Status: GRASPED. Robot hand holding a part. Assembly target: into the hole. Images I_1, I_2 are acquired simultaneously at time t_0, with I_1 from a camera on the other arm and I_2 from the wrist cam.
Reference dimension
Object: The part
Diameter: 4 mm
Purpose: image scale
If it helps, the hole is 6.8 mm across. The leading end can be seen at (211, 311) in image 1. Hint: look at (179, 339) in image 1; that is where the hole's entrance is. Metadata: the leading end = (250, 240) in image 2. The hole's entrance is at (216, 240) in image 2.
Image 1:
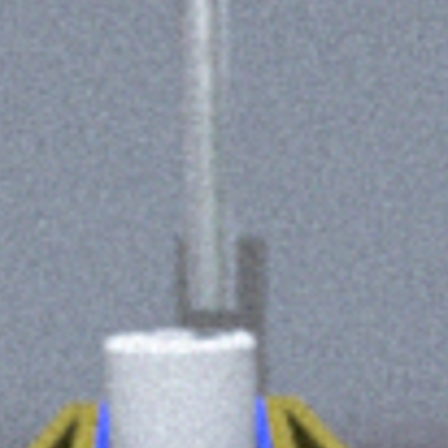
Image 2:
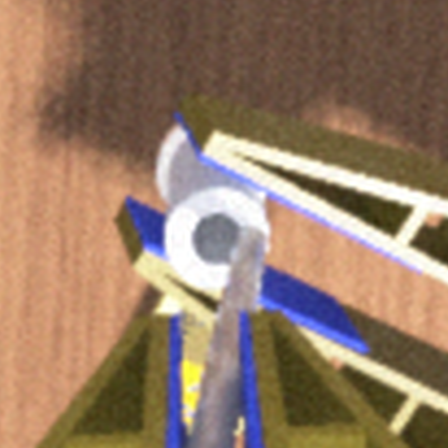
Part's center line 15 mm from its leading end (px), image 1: (206, 125)
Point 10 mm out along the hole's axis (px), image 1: (175, 218)
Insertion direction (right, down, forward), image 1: [0.03, 0.98, 0.20]
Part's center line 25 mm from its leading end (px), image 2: (239, 299)
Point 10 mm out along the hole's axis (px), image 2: (218, 265)
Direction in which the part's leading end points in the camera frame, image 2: [0.09, -0.37, 0.92]
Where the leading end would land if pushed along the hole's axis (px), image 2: (249, 234)
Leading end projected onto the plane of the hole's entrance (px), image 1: (212, 341)
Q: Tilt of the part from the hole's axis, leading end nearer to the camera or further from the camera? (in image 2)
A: Further
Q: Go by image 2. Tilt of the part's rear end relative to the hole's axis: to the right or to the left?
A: Left
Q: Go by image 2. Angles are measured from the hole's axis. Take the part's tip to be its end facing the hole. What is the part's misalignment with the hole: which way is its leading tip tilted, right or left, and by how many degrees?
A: Right, 5 degrees
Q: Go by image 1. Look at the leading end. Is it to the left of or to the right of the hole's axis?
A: Right
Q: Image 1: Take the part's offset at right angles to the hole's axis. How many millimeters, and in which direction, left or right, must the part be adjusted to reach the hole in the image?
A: 2.7 mm, left
